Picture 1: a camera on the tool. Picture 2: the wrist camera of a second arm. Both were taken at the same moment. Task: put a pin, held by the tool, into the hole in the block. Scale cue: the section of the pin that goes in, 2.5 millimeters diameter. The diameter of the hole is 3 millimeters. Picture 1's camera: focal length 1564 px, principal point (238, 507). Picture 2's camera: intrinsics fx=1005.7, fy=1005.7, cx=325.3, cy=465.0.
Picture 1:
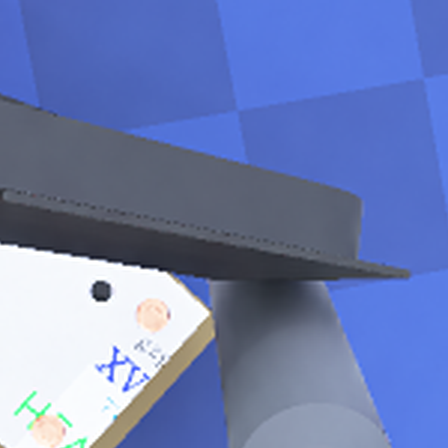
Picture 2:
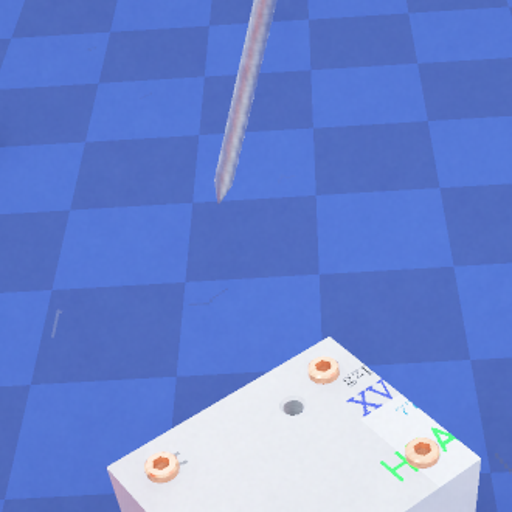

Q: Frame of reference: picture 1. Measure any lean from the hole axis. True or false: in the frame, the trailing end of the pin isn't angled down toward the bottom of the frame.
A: False

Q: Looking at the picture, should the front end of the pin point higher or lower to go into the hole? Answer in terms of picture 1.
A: lower

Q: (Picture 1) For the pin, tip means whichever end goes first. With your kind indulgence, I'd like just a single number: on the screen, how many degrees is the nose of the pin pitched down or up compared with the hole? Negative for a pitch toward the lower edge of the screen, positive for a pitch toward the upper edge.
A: +19°

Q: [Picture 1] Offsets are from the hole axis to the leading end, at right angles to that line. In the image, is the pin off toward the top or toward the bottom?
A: Top

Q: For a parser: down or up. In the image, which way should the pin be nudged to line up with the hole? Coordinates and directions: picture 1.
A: down

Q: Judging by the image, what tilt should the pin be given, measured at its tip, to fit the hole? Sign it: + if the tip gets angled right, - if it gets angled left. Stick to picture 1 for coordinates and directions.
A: -3°

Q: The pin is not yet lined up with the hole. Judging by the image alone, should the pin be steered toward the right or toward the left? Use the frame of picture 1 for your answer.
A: Toward the left

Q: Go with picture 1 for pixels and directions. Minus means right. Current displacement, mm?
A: -16.3 mm
